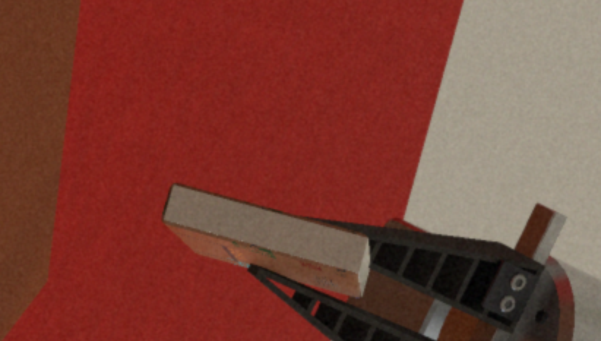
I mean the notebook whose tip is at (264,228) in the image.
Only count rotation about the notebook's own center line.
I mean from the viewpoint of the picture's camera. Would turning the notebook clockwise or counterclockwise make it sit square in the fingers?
clockwise

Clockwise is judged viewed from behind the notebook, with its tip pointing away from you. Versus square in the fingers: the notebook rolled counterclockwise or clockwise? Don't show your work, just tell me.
clockwise

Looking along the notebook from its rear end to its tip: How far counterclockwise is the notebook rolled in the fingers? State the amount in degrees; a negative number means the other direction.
-11
